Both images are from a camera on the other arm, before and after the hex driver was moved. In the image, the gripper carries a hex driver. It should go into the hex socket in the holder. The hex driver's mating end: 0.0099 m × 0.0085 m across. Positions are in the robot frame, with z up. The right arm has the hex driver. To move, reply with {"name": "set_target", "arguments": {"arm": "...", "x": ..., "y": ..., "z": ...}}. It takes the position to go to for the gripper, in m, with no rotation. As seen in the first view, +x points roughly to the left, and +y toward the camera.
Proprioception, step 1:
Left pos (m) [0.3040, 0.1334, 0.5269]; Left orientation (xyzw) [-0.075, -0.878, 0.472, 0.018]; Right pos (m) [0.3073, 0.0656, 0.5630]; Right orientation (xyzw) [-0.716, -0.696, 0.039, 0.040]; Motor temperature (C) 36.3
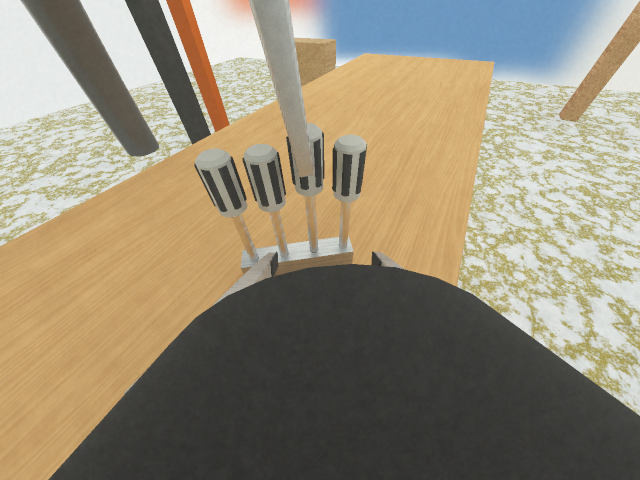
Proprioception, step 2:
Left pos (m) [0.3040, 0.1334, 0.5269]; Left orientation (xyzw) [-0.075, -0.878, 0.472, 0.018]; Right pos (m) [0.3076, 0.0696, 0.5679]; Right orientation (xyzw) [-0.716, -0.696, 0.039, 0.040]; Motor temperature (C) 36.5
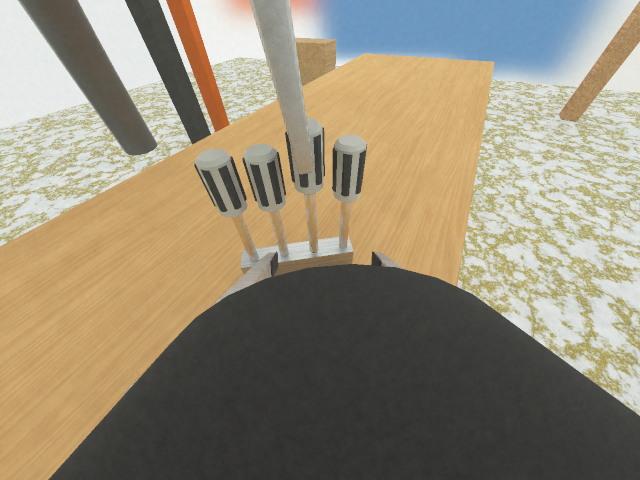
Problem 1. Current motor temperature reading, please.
36.5 C
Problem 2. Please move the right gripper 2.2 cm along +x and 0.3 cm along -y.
{"name": "set_target", "arguments": {"arm": "right", "x": 0.3296, "y": 0.0666, "z": 0.5679}}
